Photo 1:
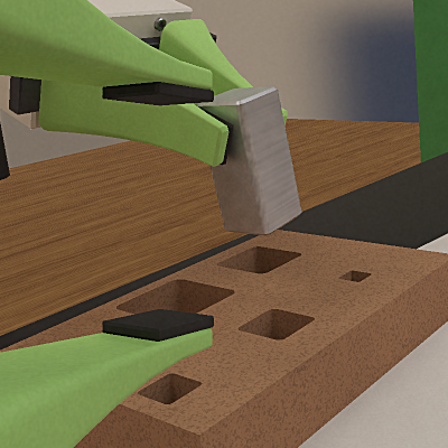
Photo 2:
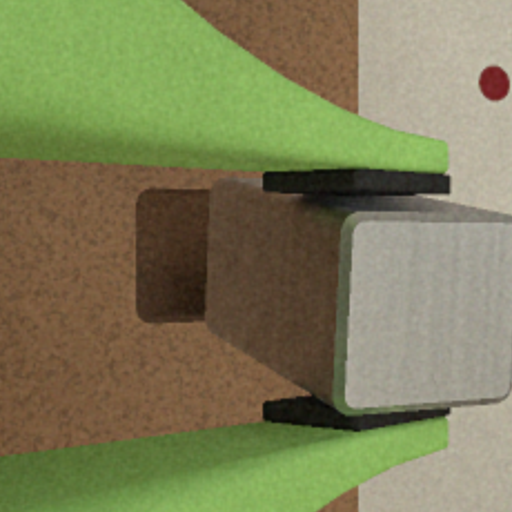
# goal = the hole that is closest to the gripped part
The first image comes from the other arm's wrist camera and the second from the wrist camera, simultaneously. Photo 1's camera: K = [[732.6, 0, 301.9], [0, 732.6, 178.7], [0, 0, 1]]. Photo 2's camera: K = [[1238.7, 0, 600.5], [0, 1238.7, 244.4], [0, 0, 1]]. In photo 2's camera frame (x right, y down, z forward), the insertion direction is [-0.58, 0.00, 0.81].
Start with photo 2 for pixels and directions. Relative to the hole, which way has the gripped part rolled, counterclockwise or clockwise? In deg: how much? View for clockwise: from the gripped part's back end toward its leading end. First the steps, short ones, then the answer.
Across its leading end, its midline runs from [280, 325] to [286, 185]
Matched to the hole, that would run from [280, 325] to [286, 185]
So it's rolled about 0°
=> 0°

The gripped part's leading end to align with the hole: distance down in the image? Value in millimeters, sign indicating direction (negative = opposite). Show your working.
Leading end at [283, 256], hole at [204, 255]
Gap along the axis ≈ 36.2 mm
Pushed straight in, it lands at [194, 254]
Its miss has a component of 1.3 px up in the image
Scale that way ≈ 6.53 px/mm
Offset = 1.3 / 6.53 = 0.2 mm
=> +0.2

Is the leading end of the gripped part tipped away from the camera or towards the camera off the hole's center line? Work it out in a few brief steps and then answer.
Leading end at [283, 256]
30 mm back along its center line: [377, 291]
If it were straight, that would be at [386, 258]
The difference has a component of 7.3 px towards the camera
At about 8.37 px/mm, that's 7.3 / 8.37 = 0.9 mm
Its back end leans asin(0.9 / 30) = 2° that way, so its leading end points away from the camera
=> Away

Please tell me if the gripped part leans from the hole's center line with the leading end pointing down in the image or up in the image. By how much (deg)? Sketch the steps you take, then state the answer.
Leading end at [283, 256]
30 mm back along its center line: [377, 291]
If it were straight, that would be at [386, 258]
The difference has a component of 33.5 px down in the image
At about 9.15 px/mm, that's 33.5 / 9.15 = 3.7 mm
Its back end leans asin(3.7 / 30) = 7° that way, so its leading end points up in the image
=> Up, 7°

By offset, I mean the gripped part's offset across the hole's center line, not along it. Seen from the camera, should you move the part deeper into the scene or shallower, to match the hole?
Deeper

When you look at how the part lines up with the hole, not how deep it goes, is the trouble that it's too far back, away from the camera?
No
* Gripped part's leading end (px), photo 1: [263, 222]
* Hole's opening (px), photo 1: [276, 323]
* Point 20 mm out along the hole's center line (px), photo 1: [271, 269]
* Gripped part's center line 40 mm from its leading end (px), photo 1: [239, 107]
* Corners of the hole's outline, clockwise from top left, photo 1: [235, 329], [272, 308], [317, 318], [281, 341]
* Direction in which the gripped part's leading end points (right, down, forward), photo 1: [0.18, 0.94, 0.29]
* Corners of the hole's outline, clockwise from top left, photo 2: [136, 187], [268, 191], [268, 319], [136, 324]
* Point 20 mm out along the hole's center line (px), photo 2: [250, 256]
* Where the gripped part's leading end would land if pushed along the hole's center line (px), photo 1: [273, 322]

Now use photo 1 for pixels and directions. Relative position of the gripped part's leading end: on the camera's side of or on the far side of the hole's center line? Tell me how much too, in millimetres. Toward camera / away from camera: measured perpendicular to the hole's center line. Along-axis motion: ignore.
Far side, 1.1 mm

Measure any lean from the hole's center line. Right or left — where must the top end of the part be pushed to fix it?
It must be pushed to the right.
